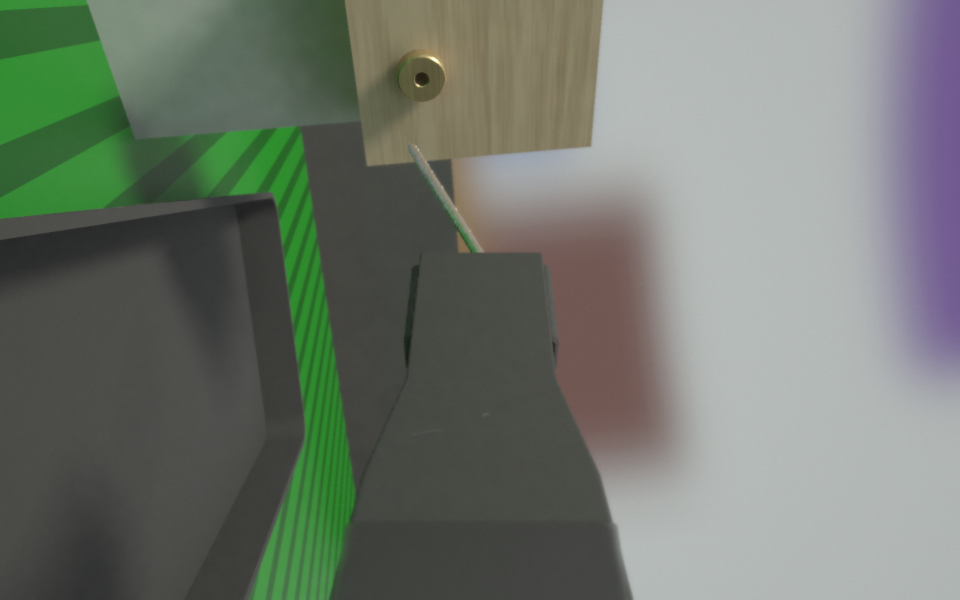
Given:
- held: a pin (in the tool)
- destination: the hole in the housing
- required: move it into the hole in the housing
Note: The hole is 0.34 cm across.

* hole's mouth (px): (421,79)
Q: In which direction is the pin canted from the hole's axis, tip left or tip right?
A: left
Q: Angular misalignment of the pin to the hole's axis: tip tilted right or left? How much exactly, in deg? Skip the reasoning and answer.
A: 13° left
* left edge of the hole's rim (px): (414,80)
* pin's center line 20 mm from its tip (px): (437,189)
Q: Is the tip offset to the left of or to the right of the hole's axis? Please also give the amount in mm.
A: 5 mm left
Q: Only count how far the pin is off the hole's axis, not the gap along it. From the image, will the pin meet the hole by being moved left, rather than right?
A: No
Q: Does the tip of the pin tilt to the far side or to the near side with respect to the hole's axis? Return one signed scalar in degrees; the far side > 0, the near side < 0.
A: -1
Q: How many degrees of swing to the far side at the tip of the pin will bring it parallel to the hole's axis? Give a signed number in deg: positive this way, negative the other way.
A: 1
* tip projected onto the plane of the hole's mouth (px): (402,95)
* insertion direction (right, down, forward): [-0.13, -0.65, 0.75]
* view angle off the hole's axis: 25°
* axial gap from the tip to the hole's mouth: 23 mm
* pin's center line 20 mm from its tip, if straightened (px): (414,191)
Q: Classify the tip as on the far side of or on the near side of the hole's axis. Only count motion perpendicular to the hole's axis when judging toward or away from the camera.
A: far side
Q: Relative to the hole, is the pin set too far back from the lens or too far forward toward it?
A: Too far back from the lens, 3 mm.
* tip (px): (408,142)
